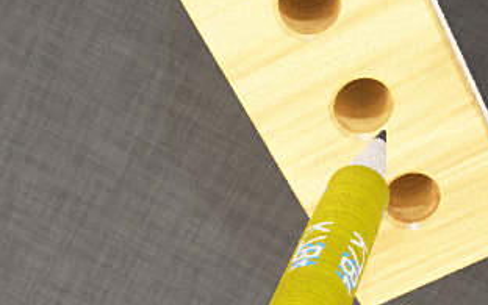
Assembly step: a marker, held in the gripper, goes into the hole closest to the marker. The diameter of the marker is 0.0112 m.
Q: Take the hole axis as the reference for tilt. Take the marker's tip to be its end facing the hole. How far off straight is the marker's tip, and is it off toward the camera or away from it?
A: 4.5°, away from the camera
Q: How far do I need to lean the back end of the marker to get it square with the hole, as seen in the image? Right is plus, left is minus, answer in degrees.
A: 14.7°
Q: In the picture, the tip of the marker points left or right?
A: right
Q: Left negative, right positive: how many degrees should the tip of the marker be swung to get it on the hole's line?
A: -14.7°
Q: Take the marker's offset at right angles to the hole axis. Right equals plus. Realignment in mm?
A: -2.8 mm
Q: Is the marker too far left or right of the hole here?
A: right
